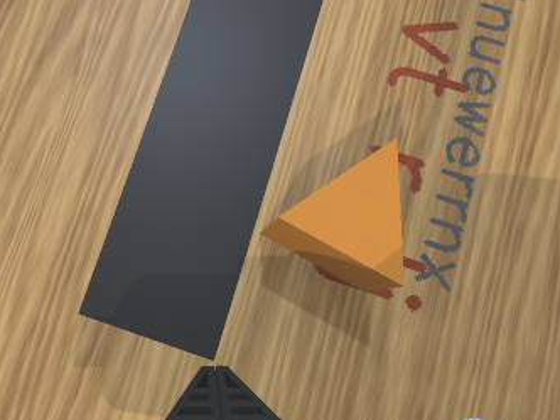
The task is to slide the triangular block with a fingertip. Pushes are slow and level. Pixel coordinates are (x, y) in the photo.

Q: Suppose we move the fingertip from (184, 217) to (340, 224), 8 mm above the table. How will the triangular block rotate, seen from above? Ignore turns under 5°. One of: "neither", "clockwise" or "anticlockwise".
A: anticlockwise
